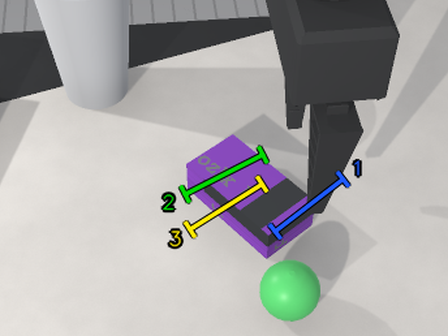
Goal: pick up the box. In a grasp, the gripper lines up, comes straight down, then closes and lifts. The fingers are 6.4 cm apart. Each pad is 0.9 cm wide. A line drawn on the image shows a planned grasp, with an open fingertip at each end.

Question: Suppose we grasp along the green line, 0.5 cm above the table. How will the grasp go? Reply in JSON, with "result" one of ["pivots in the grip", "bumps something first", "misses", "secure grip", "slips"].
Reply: {"result": "secure grip"}
